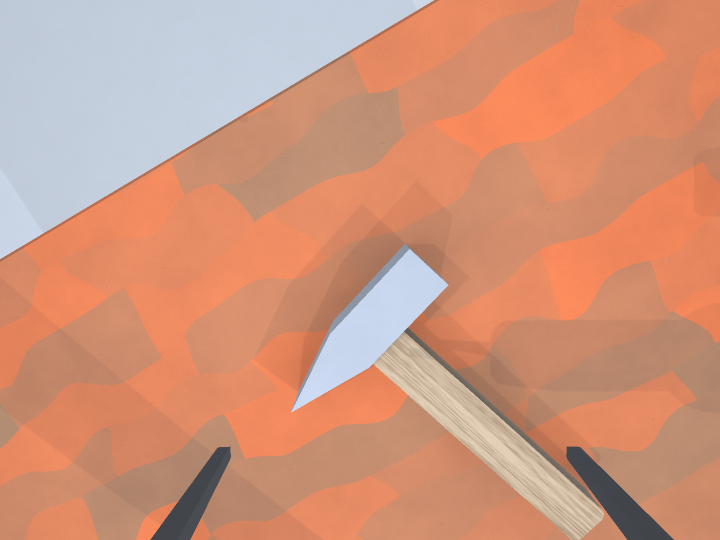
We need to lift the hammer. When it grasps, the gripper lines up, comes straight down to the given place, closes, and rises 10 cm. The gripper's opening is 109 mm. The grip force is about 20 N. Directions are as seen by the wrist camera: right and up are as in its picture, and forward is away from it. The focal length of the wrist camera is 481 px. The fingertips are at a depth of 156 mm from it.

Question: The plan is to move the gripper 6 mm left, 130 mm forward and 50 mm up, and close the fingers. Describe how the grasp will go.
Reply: It swings in the fingers, since they grip too far from its center of mass.

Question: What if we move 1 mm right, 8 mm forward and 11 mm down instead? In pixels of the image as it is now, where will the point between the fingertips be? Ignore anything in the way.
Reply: [399, 473]

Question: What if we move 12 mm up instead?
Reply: [397, 414]
